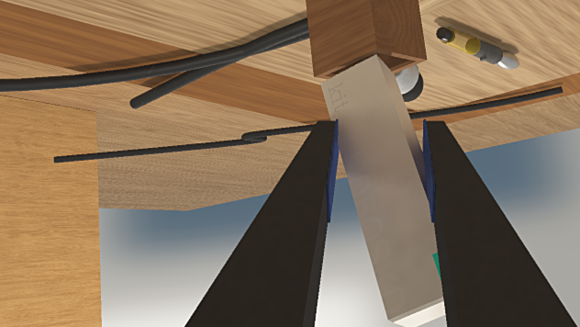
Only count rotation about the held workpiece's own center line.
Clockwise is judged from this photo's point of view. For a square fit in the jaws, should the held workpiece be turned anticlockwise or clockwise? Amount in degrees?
Clockwise, 25.0°
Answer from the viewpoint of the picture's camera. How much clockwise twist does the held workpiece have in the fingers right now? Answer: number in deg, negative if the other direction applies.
-25.0
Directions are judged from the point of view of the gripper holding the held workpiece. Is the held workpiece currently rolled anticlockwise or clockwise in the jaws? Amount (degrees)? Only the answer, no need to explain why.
Anticlockwise, 25.0°
